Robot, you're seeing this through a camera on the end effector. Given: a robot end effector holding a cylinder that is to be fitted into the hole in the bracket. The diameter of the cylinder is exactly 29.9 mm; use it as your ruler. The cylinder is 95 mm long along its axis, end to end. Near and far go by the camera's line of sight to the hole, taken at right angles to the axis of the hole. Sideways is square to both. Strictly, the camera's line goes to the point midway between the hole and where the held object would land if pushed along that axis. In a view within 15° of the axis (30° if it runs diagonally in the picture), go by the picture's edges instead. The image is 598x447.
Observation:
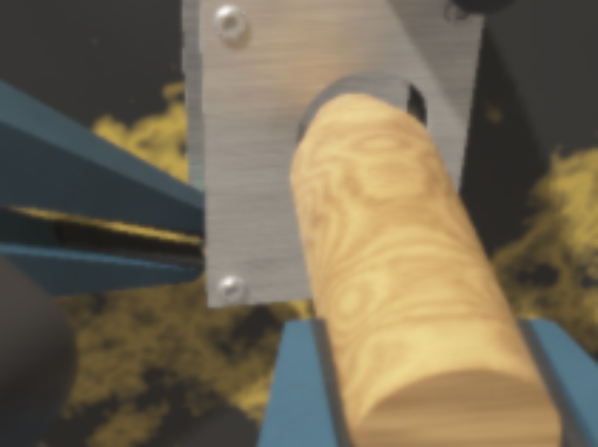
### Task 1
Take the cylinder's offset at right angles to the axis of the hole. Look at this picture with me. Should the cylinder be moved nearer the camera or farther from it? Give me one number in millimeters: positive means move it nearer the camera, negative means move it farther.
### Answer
-4.0 mm
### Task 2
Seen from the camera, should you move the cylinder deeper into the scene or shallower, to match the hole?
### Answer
Deeper
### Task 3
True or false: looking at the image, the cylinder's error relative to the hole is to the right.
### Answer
False
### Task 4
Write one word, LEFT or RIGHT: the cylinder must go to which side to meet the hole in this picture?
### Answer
RIGHT
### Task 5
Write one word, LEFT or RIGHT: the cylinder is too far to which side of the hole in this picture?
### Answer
LEFT
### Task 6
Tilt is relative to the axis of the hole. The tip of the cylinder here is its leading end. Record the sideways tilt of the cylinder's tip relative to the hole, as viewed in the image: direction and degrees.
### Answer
Right, 5°
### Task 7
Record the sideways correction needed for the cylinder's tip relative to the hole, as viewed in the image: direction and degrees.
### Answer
Left, 5°
